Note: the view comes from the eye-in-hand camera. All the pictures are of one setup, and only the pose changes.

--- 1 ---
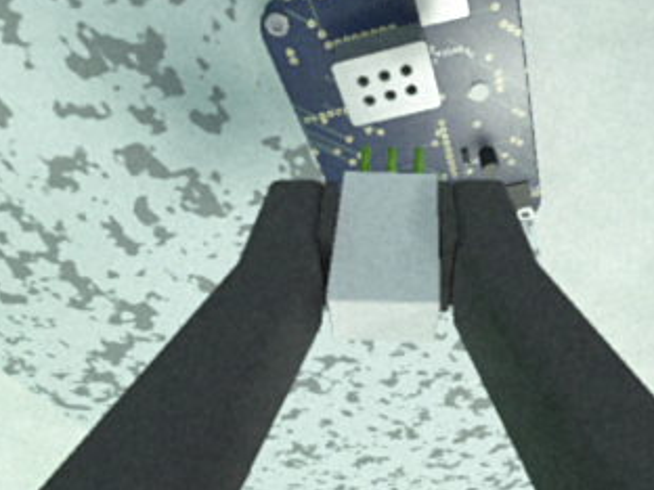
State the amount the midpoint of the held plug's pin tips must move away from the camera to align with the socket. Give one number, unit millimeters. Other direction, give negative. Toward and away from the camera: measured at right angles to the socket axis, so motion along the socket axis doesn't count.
-1.8
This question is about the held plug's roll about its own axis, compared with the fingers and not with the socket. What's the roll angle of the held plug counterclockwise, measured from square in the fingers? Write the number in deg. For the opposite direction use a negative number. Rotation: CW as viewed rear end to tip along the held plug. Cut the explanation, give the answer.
0
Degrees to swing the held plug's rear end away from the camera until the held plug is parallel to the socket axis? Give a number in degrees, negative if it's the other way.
-5
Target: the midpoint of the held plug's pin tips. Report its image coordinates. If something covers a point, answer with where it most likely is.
[392, 159]

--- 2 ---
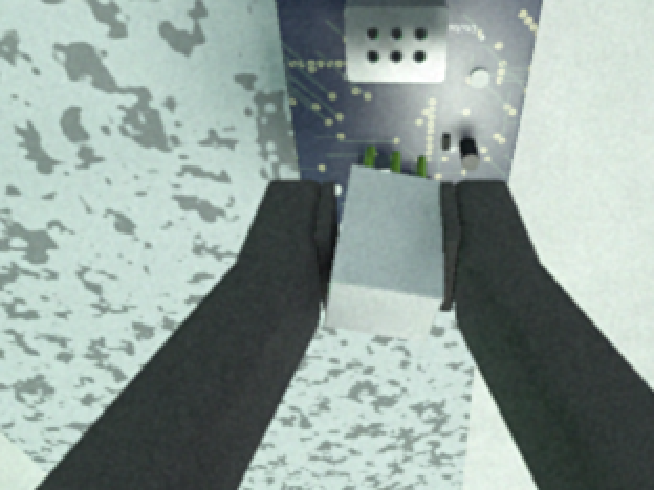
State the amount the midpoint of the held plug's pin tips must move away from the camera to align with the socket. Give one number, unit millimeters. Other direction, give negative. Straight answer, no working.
-13.5
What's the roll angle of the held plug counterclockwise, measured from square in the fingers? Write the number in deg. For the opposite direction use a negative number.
-11
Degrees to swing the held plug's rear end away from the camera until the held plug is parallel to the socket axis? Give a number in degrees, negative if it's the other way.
0
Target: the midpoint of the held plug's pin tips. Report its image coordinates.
[393, 164]

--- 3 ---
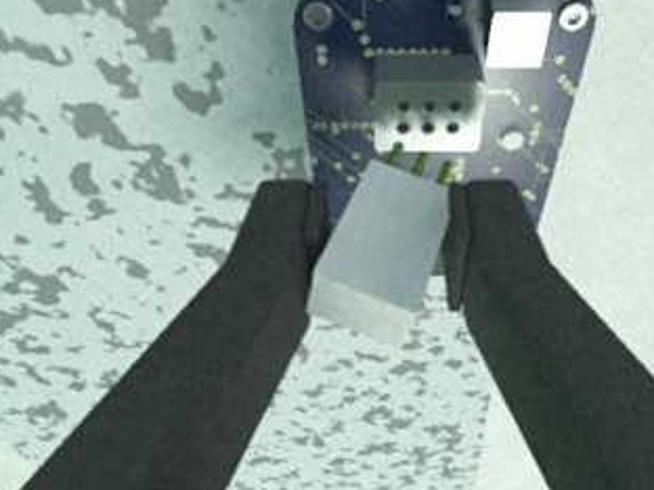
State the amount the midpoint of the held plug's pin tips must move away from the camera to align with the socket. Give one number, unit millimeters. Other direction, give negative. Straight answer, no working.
-4.5
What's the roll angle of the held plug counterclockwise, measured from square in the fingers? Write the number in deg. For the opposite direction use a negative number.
-13
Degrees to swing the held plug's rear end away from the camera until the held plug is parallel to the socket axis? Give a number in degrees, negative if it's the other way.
2
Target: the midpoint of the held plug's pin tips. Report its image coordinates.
[420, 164]

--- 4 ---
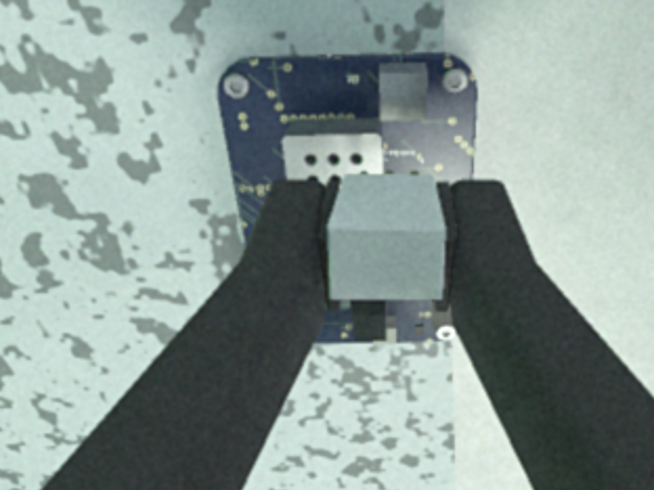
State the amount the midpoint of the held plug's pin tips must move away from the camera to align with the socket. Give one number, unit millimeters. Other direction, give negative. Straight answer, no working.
3.0
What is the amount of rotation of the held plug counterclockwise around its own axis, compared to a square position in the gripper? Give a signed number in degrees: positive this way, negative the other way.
0
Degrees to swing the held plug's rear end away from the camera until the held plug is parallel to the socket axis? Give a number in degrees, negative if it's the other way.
9
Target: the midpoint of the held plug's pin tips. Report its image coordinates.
[389, 187]

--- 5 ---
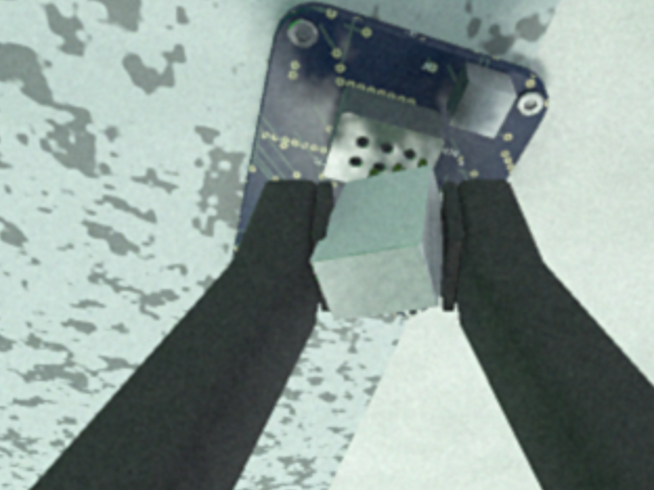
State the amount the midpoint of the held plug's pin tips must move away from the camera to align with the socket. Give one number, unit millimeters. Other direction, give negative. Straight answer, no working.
-1.2
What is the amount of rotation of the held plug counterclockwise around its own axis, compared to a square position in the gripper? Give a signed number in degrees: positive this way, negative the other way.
15
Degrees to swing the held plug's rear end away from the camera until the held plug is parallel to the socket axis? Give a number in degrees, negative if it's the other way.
14
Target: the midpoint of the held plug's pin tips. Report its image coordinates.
[401, 178]

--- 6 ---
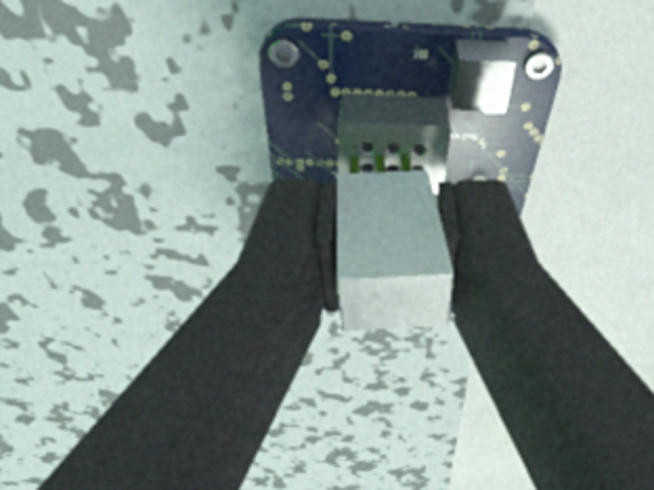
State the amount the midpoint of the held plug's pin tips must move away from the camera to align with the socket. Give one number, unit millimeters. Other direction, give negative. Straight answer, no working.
-1.8
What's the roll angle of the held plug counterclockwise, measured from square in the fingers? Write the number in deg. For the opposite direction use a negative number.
0
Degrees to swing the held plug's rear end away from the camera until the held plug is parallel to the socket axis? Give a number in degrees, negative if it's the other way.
5
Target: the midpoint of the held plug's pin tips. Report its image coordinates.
[379, 169]

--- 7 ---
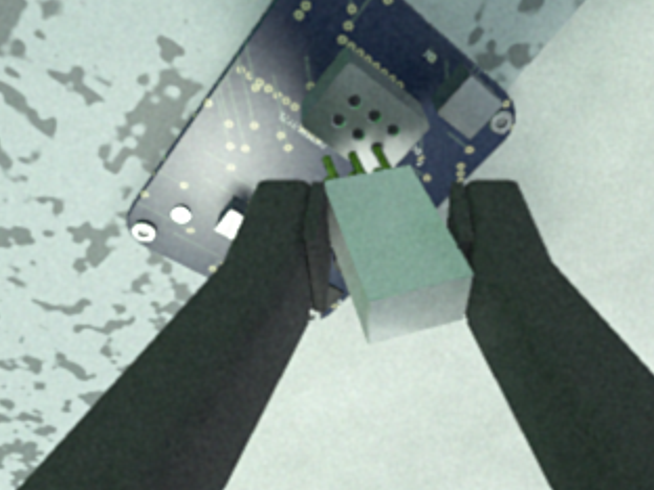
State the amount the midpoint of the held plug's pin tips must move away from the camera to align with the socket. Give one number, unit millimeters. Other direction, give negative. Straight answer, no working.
-4.3
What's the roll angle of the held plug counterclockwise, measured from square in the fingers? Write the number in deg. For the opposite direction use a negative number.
-2
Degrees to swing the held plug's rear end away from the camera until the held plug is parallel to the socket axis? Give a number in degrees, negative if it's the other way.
-11
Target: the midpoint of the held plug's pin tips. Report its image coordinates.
[352, 165]
